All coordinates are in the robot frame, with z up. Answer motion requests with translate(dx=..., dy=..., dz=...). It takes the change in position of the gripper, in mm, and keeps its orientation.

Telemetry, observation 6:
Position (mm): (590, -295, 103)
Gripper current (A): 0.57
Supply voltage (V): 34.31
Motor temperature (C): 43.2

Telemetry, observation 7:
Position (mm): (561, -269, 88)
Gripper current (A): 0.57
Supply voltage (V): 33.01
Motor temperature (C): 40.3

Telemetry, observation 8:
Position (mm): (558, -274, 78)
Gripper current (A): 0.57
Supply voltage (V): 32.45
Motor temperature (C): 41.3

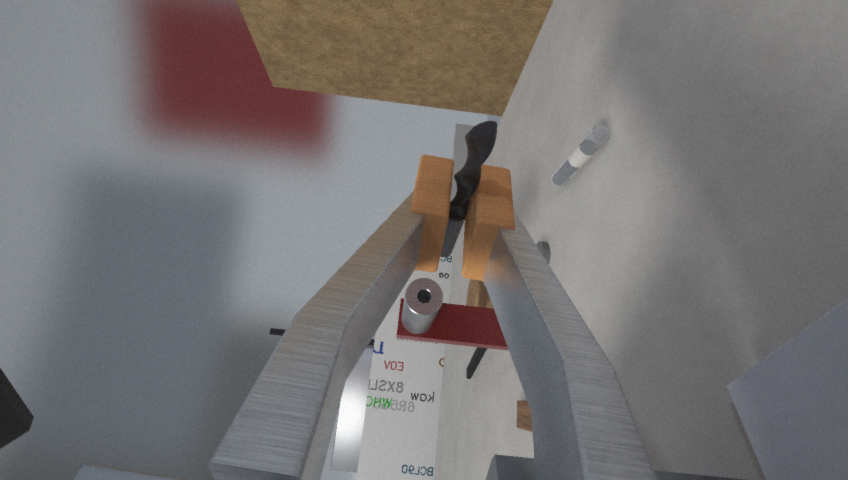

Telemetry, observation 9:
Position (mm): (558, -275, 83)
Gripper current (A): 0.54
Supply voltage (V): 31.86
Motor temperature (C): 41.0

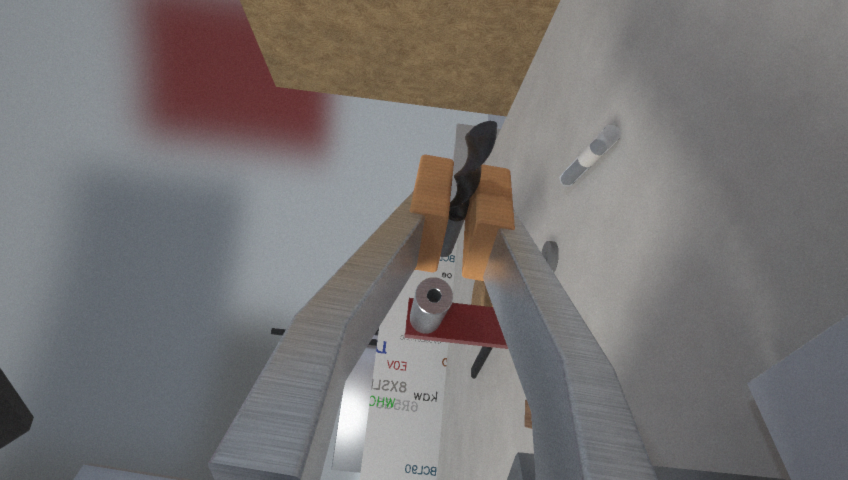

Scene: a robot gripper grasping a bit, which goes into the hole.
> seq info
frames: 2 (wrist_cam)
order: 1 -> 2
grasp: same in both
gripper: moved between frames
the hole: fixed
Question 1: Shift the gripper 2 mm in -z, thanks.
translate(dx=0, dy=0, dz=-2)
